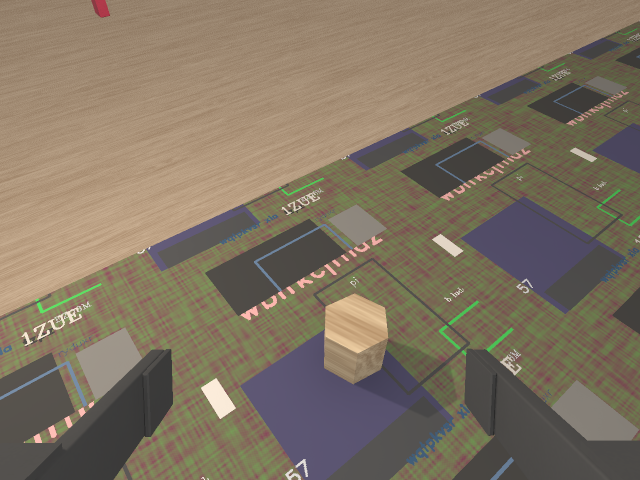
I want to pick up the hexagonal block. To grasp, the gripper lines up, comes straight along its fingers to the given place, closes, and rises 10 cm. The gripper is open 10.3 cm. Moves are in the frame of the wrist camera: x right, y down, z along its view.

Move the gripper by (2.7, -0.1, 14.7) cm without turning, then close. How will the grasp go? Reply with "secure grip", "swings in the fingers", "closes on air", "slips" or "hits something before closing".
secure grip

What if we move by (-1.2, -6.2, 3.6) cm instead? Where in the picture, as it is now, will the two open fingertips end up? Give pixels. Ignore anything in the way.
(173, 206) and (410, 207)

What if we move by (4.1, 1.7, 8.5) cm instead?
(301, 358) and (488, 358)

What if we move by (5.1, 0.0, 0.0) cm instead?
(316, 376) and (607, 375)

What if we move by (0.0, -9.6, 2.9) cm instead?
(196, 123) and (442, 124)

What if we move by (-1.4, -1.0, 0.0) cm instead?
(133, 346) and (425, 346)

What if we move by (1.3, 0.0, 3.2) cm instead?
(228, 352) and (470, 352)

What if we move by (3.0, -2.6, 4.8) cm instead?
(271, 286) and (494, 286)

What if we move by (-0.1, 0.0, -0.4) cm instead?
(166, 380) and (466, 379)
